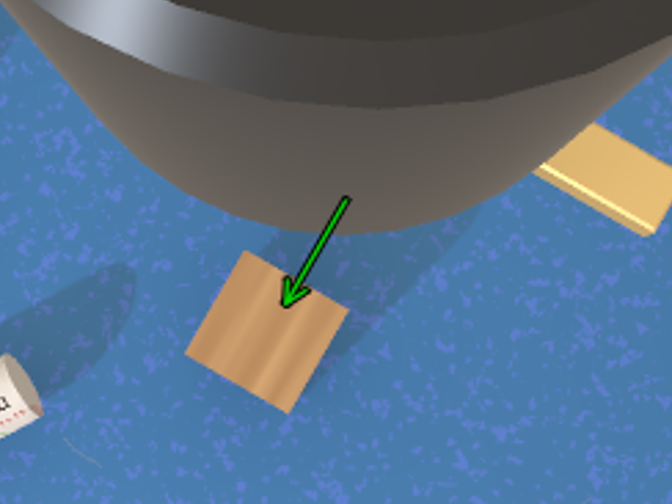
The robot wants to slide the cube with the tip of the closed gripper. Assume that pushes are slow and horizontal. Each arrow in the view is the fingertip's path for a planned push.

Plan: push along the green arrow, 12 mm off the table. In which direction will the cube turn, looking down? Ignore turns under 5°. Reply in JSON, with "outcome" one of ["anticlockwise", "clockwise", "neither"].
{"outcome": "neither"}
